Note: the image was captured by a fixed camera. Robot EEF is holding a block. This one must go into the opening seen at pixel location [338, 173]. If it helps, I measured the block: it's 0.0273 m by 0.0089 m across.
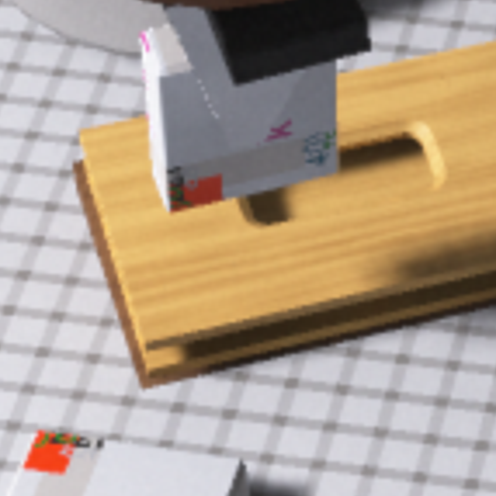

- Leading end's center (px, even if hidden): [246, 175]
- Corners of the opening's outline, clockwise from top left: [236, 164], [417, 124], [439, 182], [256, 223]
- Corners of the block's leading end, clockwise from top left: [159, 176], [318, 139], [332, 173], [172, 212]
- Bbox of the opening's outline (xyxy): [236, 124, 439, 223]
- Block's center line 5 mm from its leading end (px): [245, 155]
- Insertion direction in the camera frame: [-0.10, 0.52, 0.85]
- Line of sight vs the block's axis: 38°
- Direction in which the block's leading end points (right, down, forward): [-0.12, 0.52, 0.85]
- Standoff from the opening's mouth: 26.0 mm
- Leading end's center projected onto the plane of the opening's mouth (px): [255, 274]
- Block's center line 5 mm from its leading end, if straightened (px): [244, 155]
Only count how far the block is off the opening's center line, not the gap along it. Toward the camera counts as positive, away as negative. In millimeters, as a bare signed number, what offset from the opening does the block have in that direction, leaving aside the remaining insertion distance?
19.6
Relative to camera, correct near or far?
Far
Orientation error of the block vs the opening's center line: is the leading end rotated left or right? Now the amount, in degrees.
2° left
